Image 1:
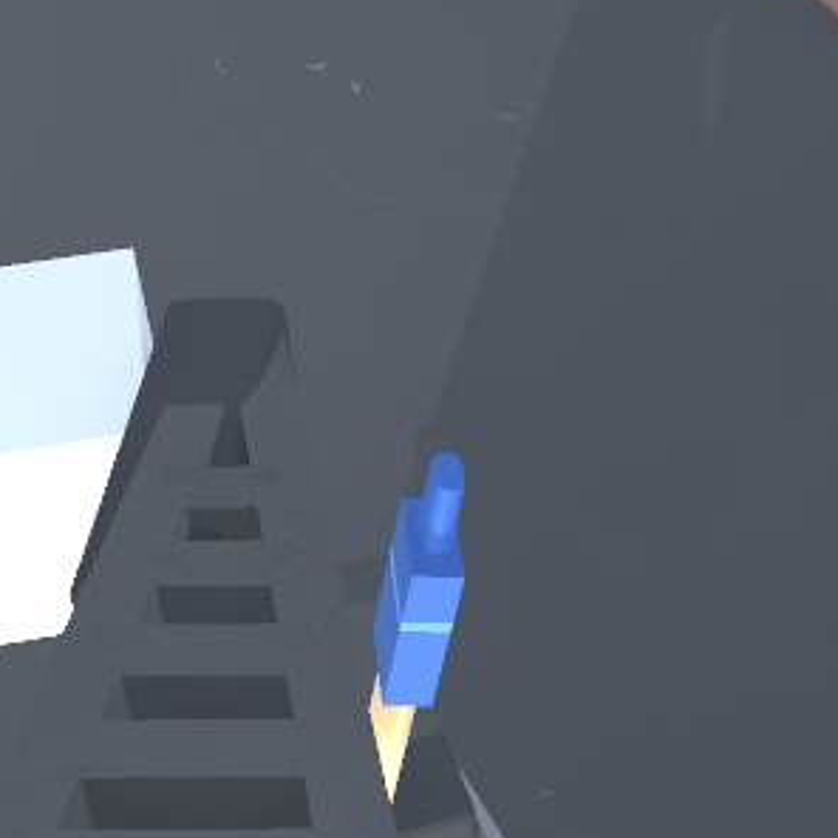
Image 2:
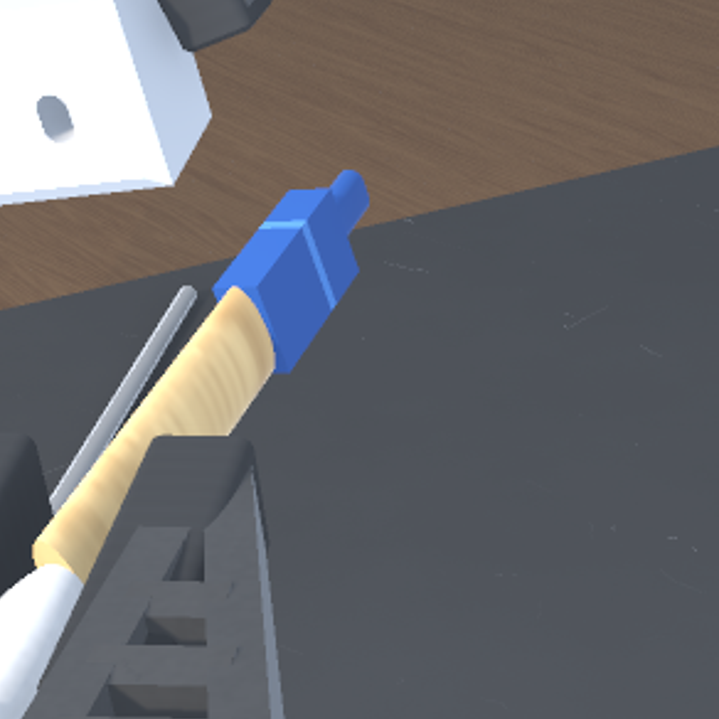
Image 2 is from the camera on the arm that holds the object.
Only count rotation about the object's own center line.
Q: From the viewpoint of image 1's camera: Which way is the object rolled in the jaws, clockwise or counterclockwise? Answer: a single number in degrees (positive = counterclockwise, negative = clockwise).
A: -11
